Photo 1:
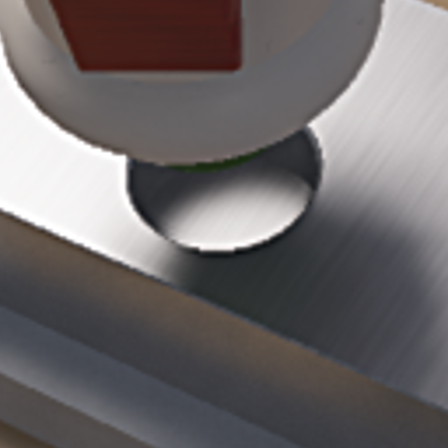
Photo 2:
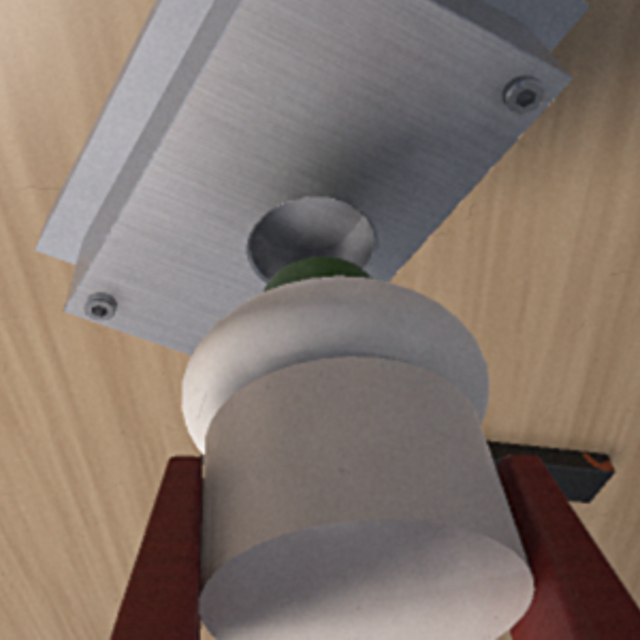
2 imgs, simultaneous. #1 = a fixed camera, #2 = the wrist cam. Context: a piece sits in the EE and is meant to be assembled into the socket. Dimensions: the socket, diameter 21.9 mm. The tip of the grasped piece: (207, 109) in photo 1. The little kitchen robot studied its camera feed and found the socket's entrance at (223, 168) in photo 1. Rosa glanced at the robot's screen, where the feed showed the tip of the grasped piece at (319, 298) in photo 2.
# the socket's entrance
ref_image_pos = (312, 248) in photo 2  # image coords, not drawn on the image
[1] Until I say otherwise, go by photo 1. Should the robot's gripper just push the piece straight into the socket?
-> Yes. It's lined up and straight, so push it straight in.
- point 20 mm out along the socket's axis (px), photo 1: (206, 54)
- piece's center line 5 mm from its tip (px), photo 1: (202, 80)
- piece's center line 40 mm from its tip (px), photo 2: (358, 564)
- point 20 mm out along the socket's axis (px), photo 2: (325, 340)
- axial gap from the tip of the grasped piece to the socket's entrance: 11 mm
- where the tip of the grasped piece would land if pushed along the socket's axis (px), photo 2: (312, 252)
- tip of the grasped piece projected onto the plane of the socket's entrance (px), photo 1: (216, 169)
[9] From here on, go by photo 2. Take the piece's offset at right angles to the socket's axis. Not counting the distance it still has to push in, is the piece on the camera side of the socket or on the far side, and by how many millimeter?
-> On the far side, 1 mm.
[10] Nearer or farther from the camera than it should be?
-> farther
